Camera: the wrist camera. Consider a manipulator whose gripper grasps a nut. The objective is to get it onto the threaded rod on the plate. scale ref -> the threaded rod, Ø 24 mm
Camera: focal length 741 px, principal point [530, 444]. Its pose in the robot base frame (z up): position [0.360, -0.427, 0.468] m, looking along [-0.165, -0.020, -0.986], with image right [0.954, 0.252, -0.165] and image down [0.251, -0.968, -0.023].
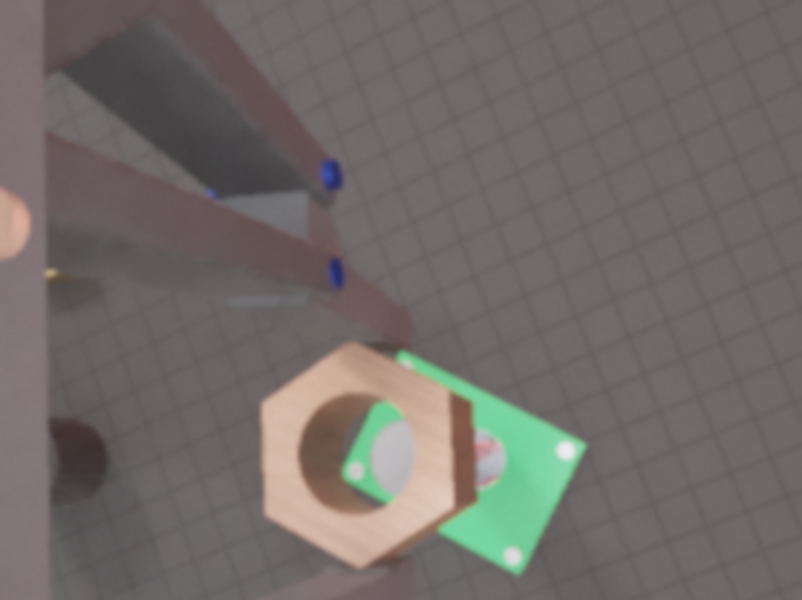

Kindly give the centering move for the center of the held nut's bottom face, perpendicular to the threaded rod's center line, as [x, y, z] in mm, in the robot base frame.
[-11.7, -3.4, 0.0]

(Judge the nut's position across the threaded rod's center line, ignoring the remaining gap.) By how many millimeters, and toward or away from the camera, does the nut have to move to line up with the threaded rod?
12.1 mm away from the camera.

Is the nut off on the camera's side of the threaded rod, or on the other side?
the camera's side

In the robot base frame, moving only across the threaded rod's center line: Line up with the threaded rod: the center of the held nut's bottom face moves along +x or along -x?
-x

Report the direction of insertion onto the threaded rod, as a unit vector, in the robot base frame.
[0.00, 0.00, -1.00]

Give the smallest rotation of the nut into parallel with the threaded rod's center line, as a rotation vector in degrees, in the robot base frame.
[1, 1, 0]
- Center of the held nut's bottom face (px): [392, 456]
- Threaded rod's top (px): [407, 458]
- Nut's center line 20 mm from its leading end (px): [356, 453]
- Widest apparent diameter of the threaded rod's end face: 76 px
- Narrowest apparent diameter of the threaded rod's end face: 73 px
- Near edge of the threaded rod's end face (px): [443, 459]
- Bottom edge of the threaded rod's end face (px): [406, 496]
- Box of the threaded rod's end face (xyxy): [370, 420, 443, 496]
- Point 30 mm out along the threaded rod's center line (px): [366, 458]
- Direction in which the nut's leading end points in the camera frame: [0.17, 0.04, 0.98]
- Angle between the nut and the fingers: 2 degrees
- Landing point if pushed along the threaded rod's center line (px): [448, 457]
